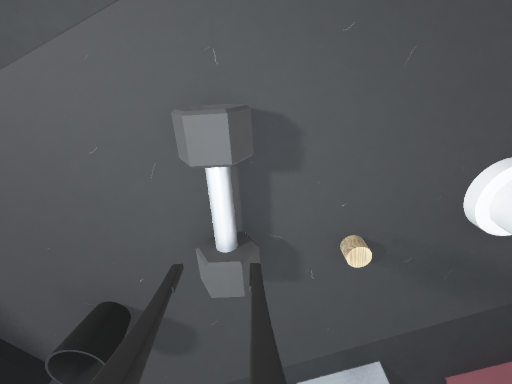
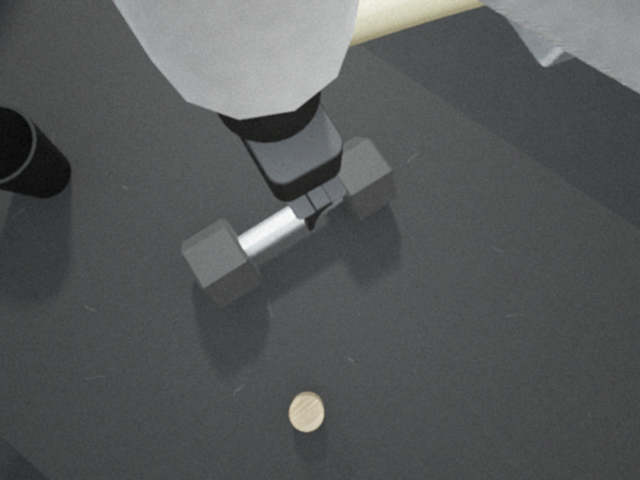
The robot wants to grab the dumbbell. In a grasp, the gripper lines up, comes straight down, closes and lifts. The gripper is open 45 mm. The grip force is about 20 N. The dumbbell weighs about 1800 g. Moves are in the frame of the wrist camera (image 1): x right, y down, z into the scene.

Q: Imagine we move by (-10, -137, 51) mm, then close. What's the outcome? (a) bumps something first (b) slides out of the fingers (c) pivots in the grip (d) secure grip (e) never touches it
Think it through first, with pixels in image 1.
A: Open fingertips: (188, 93) and (239, 92)
Their height above the table: 28 mm
Way in: clear.
Between the pads: nothing. They close 8 mm to the side of it.
Answer: e

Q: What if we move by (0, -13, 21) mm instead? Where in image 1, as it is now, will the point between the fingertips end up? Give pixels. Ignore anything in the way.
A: (220, 240)

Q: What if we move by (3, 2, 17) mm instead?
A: (224, 262)

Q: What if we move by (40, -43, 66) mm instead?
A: (270, 198)

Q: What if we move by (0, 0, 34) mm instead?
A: (223, 253)

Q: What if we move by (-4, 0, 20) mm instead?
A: (216, 257)

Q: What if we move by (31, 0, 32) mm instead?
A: (261, 254)

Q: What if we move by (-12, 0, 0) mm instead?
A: (199, 265)
